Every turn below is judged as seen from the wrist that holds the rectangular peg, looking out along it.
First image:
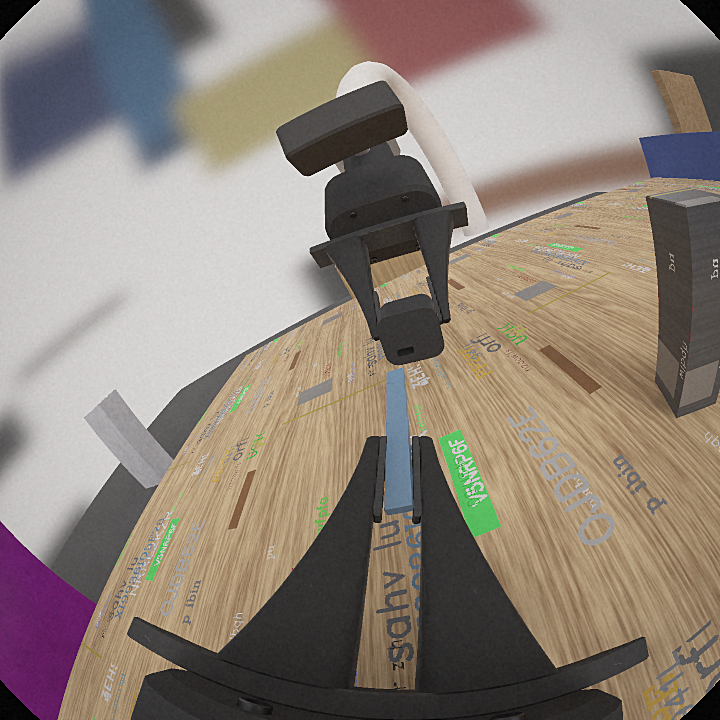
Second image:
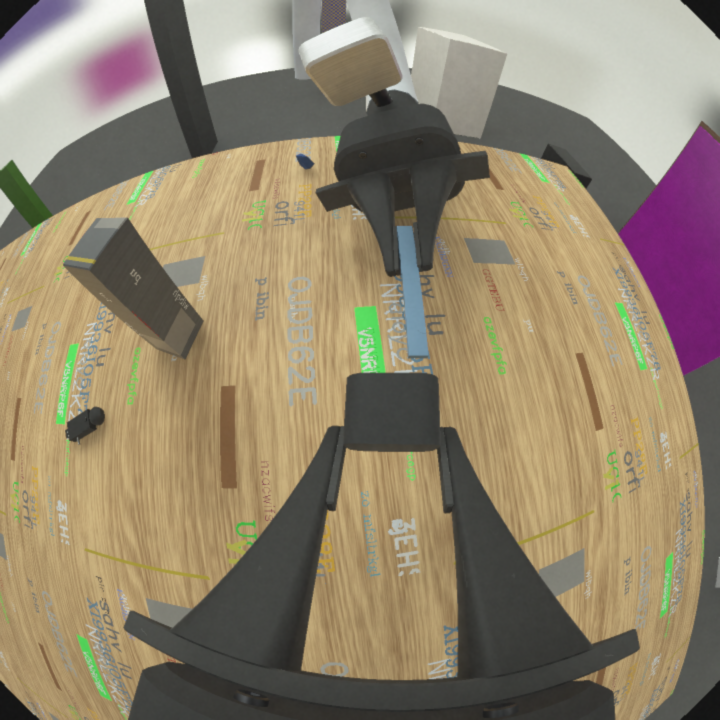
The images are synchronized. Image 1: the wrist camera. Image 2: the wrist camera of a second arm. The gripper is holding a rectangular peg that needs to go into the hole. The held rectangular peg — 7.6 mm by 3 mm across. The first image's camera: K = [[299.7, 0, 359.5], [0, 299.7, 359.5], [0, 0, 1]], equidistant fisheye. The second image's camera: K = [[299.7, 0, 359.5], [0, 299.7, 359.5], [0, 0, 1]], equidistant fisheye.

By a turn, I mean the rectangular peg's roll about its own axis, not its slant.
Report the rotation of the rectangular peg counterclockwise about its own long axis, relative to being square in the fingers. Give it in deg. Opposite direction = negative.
19

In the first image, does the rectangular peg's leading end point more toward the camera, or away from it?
away

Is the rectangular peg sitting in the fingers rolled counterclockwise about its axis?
yes
